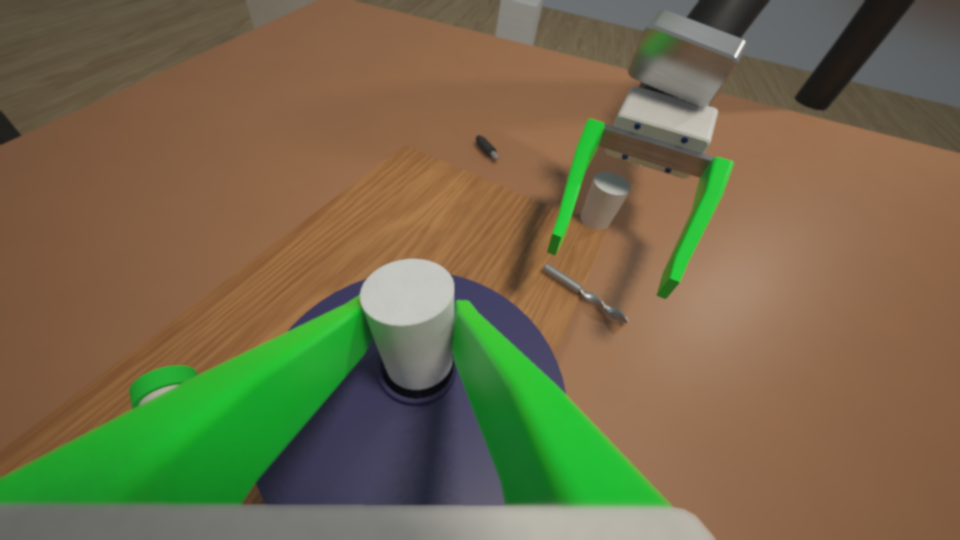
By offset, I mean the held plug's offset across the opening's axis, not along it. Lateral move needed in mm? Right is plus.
-1 mm

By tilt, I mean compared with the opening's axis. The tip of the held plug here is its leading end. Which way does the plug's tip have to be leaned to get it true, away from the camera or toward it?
Away

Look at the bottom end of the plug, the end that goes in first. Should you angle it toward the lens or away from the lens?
away

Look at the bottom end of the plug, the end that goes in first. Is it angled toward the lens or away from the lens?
toward

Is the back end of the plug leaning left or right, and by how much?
Left, 7°

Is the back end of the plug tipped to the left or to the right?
left

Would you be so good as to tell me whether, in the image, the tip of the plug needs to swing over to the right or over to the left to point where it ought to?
It needs to swing 7° over to the left.
